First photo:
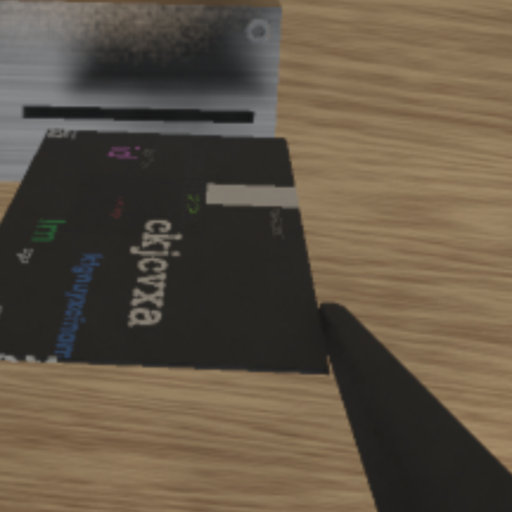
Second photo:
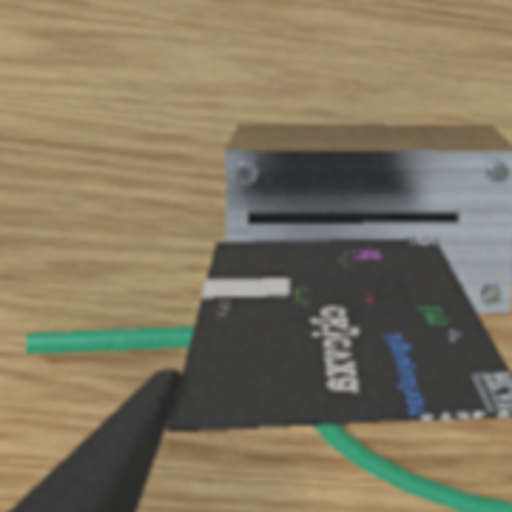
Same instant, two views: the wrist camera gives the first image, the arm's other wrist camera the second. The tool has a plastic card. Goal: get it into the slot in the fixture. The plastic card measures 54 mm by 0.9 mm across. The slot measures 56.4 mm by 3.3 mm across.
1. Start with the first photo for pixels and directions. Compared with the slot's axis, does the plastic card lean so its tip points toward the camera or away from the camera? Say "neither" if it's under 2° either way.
neither
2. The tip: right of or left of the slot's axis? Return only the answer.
right
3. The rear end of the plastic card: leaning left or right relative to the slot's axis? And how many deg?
left, 2.3°
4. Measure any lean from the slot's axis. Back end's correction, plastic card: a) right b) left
a
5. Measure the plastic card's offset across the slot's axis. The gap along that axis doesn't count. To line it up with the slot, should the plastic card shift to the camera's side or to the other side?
the other side
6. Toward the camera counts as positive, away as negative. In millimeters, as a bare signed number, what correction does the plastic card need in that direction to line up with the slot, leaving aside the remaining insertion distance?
-1.3
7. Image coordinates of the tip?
(166, 135)
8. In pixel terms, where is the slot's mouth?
(138, 114)
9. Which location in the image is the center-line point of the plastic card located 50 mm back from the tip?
(150, 239)
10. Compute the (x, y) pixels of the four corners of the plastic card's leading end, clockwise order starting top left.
(54, 129), (280, 137), (280, 141), (54, 132)
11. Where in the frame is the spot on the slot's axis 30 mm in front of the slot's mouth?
(132, 160)
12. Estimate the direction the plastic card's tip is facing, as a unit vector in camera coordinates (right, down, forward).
[0.04, -0.28, 0.96]
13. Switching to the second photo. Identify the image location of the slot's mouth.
(354, 218)
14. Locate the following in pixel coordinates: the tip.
(327, 241)
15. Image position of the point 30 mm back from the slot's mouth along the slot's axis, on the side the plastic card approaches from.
(358, 257)
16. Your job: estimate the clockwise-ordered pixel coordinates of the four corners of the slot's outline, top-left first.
(246, 212), (459, 212), (458, 223), (247, 224)
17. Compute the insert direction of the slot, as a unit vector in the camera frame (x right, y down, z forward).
[-0.09, -0.22, 0.97]
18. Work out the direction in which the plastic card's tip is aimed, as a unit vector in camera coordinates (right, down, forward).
[-0.13, -0.20, 0.97]
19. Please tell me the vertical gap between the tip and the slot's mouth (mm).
16.2 mm
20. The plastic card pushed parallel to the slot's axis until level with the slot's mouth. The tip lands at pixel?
(327, 220)
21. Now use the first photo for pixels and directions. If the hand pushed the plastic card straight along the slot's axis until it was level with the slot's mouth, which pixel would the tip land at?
(167, 112)
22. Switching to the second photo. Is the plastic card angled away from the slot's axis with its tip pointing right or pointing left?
left
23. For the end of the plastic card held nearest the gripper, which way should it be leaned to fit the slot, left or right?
left
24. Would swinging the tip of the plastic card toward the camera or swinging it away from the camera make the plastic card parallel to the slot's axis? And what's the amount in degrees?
toward, 1.1°
